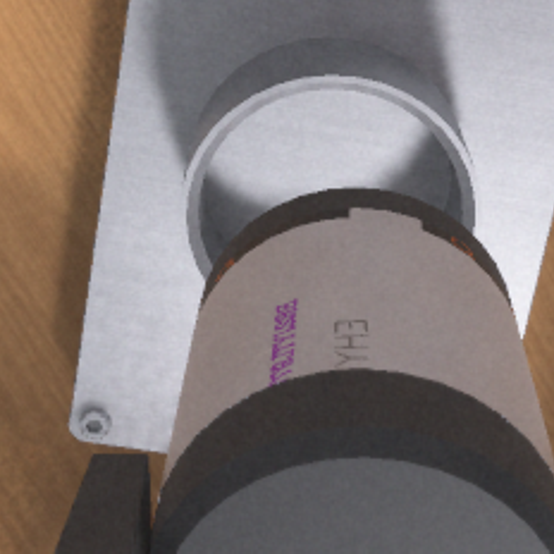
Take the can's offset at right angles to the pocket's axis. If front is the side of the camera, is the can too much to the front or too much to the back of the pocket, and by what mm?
Too much to the front, 3.0 mm.
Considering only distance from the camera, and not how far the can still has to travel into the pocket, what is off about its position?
It is too close to the camera
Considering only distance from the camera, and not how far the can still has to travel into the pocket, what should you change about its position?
Move it farther from the camera
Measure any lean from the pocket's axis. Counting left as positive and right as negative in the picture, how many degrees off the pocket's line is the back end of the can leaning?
2°
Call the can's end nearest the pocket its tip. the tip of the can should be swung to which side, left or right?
left
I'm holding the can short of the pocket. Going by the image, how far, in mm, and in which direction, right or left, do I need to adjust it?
2.2 mm, left
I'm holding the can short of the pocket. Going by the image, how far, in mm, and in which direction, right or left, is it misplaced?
2.2 mm, right
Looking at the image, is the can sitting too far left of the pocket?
No
